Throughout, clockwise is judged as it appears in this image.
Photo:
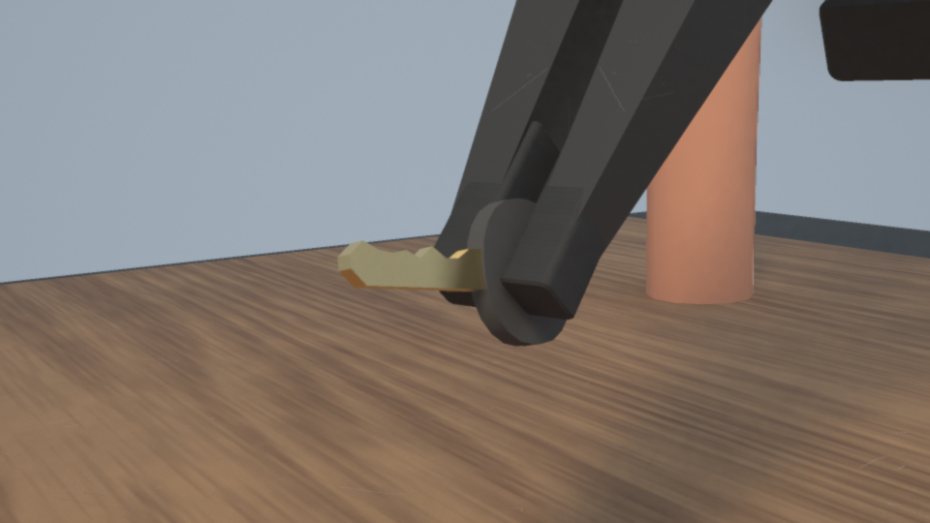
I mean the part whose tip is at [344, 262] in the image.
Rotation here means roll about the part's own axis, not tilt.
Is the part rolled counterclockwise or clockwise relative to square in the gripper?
Counterclockwise
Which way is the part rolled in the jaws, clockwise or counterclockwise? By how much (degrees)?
Counterclockwise, 14°
